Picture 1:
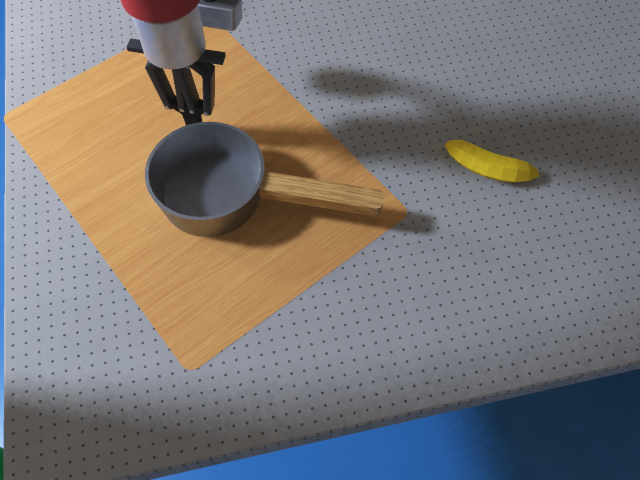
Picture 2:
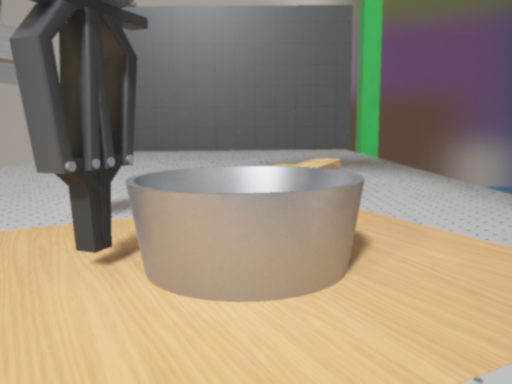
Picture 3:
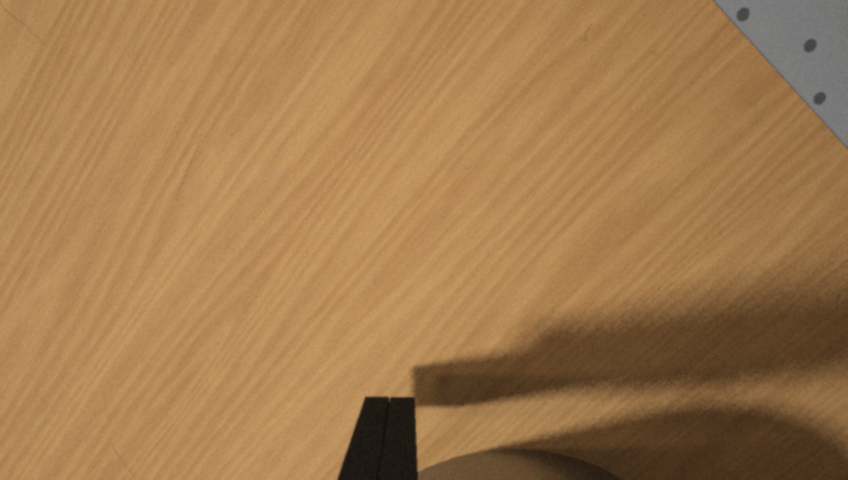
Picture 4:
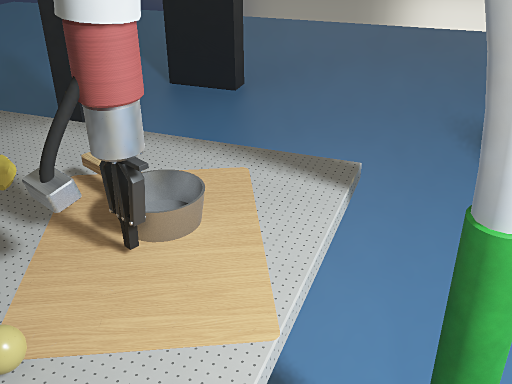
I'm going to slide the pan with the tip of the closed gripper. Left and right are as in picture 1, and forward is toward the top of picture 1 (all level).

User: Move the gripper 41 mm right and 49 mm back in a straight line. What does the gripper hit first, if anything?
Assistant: The pan
